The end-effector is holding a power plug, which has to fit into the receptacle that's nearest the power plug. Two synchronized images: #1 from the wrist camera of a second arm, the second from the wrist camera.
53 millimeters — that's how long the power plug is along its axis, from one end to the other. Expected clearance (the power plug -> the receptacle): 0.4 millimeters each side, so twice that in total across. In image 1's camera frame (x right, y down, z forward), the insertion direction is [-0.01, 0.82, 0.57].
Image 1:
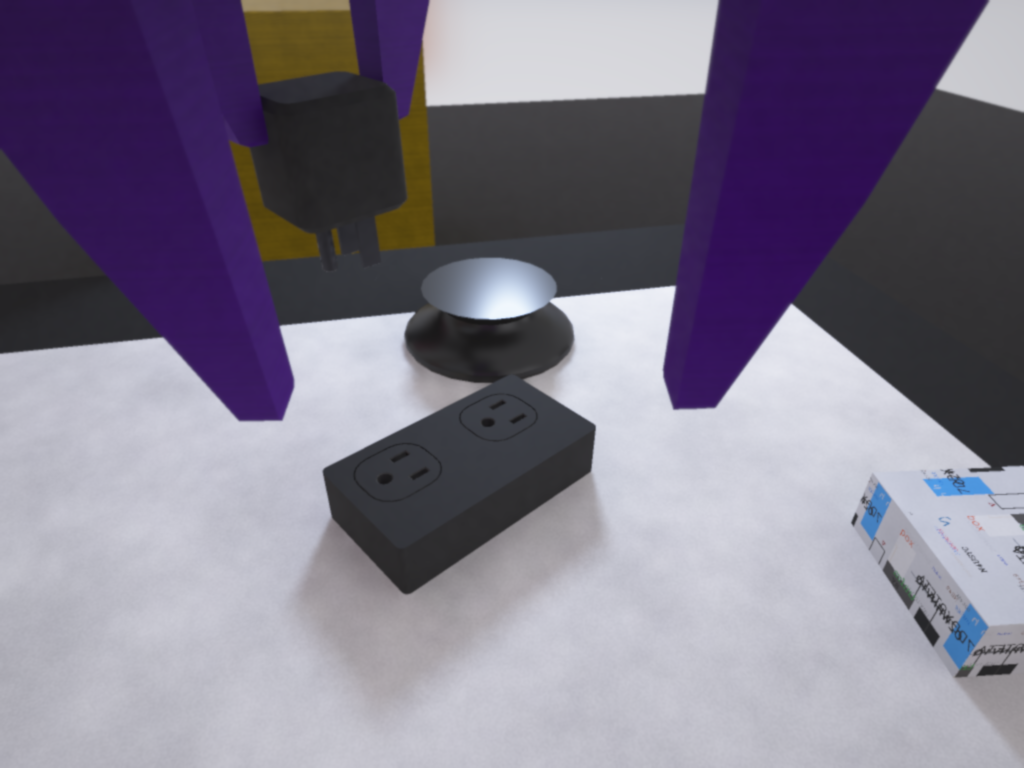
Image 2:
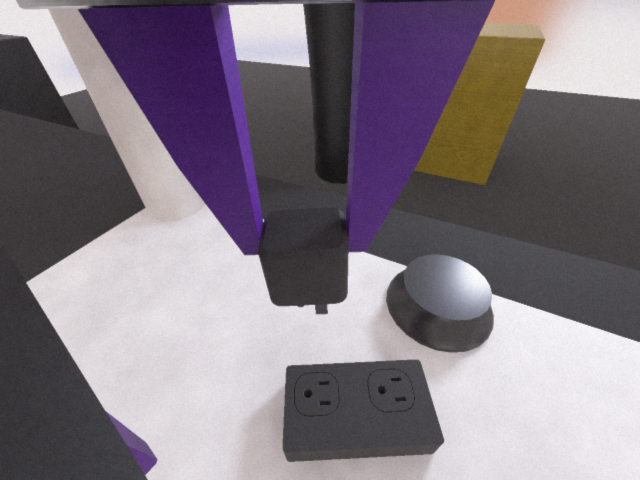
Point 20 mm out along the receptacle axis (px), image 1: (393, 428)
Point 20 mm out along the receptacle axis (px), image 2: (315, 380)
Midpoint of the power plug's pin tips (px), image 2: (311, 303)
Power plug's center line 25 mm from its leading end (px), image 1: (333, 186)
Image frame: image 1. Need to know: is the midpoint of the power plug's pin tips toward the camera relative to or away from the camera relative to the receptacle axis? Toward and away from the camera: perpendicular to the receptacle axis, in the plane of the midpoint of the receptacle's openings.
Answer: Away
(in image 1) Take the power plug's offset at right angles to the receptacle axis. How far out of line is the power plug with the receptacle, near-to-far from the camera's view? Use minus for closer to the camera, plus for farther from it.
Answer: +13.8 mm
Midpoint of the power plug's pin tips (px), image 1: (347, 263)
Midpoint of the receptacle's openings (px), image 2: (316, 393)
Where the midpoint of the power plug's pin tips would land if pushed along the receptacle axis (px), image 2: (315, 369)
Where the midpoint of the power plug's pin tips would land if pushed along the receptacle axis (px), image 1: (373, 450)
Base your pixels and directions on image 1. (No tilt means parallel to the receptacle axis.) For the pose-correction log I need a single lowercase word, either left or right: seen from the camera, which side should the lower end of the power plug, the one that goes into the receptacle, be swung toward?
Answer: left
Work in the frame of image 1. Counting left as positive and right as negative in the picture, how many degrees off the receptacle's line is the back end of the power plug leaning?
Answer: 2°
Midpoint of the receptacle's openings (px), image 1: (398, 470)
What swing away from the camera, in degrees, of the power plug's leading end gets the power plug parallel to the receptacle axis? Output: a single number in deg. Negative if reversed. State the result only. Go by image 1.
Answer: -1
